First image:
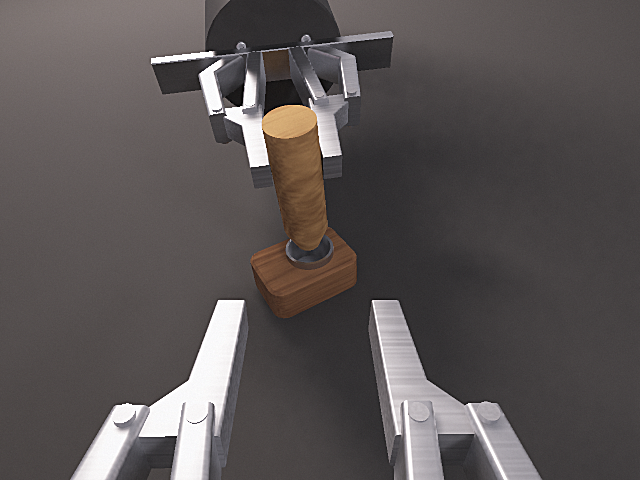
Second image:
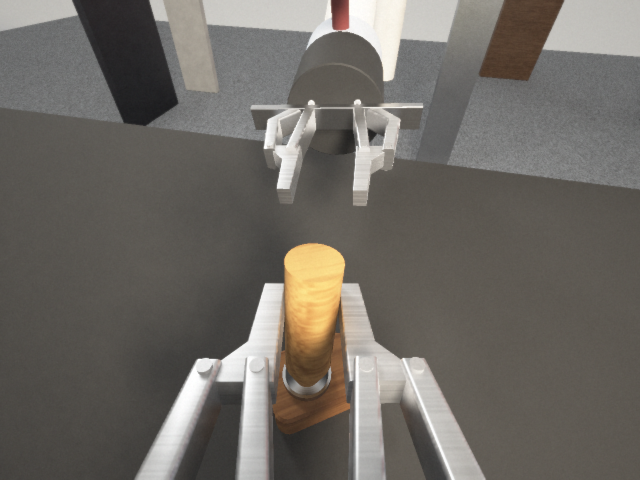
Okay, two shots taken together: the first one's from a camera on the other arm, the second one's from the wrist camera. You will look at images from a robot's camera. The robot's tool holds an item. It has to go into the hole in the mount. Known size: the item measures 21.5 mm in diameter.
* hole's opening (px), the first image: [309, 247]
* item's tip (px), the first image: [308, 241]
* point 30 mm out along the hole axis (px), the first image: [304, 200]
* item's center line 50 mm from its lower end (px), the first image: [296, 167]
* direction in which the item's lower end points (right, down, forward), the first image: [0.08, 0.63, 0.77]
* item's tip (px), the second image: [306, 375]
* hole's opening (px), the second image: [306, 372]
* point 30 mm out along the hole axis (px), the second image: [306, 343]
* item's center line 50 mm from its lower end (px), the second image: [311, 306]
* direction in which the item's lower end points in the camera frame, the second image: [-0.06, 0.81, 0.58]
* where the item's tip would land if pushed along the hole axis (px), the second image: [306, 377]
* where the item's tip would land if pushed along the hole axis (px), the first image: [308, 244]
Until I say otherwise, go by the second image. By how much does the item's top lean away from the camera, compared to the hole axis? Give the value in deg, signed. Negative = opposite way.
8
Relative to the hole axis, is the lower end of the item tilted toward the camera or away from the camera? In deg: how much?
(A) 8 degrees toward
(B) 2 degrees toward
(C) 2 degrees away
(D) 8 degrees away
A
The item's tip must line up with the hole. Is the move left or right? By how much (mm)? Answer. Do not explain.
right, 0.1 mm
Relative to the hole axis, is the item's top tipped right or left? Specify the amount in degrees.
right, 3 degrees
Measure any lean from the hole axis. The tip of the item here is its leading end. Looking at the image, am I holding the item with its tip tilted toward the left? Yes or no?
Yes
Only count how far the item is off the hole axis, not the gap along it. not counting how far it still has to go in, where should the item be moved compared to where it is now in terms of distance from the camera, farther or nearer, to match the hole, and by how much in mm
farther, 2.4 mm
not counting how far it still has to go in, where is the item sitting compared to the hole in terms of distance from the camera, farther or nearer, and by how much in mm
nearer, 2.4 mm
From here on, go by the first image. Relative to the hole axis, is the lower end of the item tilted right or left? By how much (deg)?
right, 2 degrees
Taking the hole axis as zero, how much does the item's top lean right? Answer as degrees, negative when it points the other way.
-2
